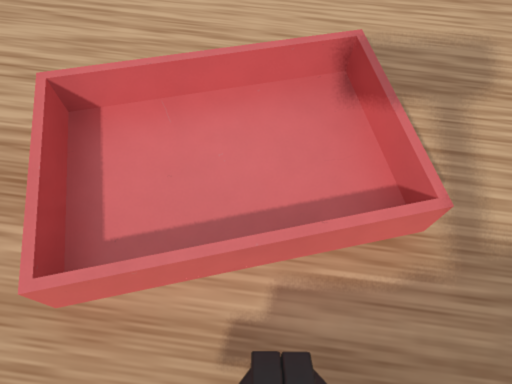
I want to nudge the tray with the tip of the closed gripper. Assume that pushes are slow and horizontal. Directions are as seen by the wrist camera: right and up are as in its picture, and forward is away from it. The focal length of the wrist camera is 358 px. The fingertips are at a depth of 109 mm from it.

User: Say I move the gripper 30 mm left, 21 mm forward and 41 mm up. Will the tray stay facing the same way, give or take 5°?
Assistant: No.
